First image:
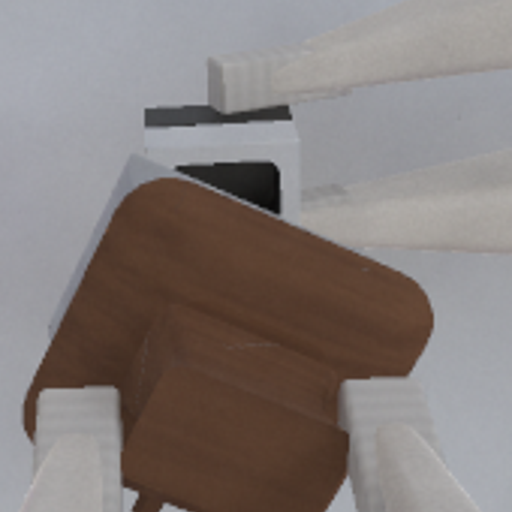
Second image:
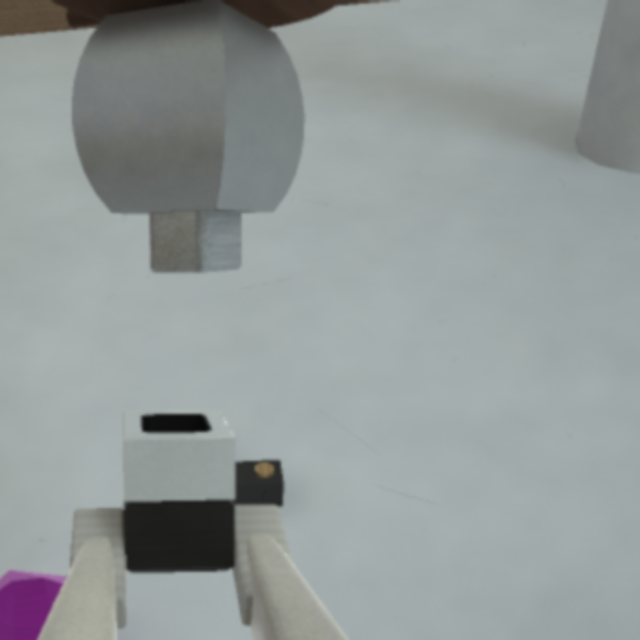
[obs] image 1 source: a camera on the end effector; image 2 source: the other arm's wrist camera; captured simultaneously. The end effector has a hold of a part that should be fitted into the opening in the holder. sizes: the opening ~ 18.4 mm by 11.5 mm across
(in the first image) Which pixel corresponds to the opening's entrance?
(224, 197)

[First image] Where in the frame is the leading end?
(205, 232)

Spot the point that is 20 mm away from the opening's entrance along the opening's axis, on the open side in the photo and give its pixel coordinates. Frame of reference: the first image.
(231, 242)

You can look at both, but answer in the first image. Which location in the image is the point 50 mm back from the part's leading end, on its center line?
(227, 391)

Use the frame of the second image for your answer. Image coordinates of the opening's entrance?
(174, 422)

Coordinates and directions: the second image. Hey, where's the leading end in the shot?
(197, 270)

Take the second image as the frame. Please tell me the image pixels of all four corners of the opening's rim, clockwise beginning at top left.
(141, 414), (202, 413), (211, 432), (143, 433)

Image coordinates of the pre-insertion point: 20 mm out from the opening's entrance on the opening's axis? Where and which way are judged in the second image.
(173, 308)

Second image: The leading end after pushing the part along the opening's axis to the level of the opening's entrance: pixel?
(197, 418)

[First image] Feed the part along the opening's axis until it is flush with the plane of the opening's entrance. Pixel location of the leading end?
(198, 174)

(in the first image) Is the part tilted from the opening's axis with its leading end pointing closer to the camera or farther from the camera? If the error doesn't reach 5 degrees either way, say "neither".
neither

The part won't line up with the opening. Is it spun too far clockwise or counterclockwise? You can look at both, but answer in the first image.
It's spun 28° too far clockwise.

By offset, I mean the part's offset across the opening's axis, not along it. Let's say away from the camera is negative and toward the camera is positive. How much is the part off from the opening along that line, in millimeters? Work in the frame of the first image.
+5 mm

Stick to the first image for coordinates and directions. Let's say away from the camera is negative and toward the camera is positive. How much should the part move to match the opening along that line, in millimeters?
-5 mm

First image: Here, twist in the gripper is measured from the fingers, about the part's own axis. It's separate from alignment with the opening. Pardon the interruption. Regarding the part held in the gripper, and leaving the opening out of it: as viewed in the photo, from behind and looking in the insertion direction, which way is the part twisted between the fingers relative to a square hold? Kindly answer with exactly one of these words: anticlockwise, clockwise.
clockwise

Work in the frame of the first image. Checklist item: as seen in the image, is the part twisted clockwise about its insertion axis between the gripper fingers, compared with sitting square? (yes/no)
Yes

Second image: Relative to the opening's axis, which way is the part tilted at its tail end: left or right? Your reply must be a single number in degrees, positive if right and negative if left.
0
